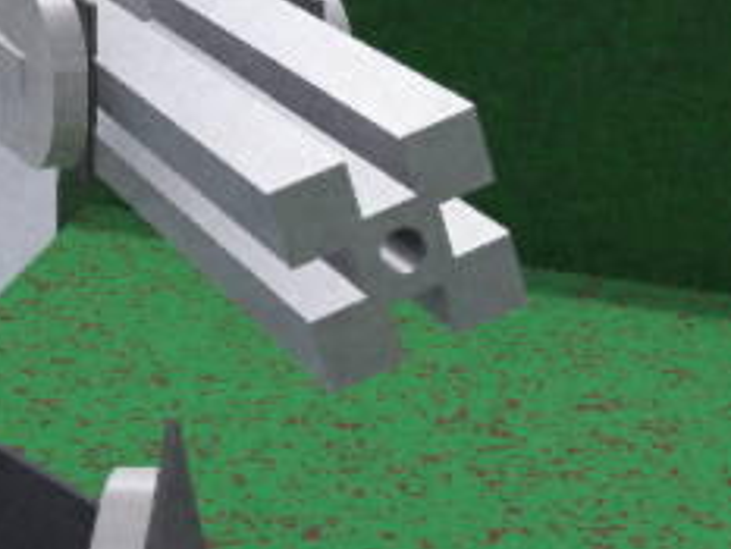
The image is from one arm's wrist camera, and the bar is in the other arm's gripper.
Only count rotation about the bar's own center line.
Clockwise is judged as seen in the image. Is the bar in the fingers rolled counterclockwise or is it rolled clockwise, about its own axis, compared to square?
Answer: Counterclockwise
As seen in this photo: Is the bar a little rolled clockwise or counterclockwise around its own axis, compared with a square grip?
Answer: Counterclockwise
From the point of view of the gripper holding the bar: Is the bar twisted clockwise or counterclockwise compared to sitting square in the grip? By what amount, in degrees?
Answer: 20° clockwise
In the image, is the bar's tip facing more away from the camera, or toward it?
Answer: Toward
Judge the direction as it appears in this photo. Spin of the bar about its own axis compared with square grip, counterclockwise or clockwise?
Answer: Counterclockwise
